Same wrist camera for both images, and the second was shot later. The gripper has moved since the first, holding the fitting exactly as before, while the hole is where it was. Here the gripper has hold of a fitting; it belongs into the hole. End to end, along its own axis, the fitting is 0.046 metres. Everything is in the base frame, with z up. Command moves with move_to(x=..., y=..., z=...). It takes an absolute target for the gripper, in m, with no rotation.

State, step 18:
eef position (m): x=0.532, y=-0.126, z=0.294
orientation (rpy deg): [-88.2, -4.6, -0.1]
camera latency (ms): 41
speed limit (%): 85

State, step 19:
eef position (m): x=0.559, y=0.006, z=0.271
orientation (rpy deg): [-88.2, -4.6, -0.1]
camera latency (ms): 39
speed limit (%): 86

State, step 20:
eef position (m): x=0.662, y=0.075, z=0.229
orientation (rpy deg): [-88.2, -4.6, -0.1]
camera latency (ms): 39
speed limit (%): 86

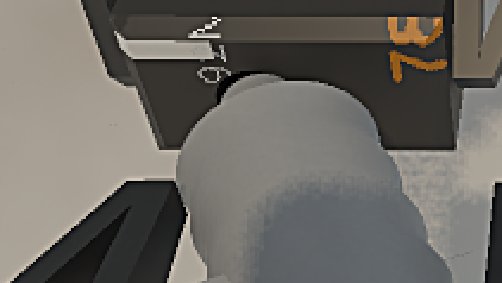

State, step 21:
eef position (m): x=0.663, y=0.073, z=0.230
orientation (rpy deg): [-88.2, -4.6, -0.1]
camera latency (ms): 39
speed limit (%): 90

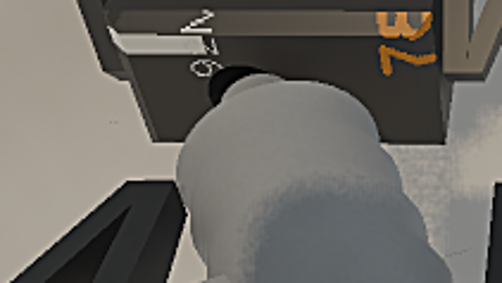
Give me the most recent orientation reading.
[-88.2, -4.6, -0.1]
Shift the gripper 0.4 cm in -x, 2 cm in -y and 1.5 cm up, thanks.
move_to(x=0.659, y=0.053, z=0.245)
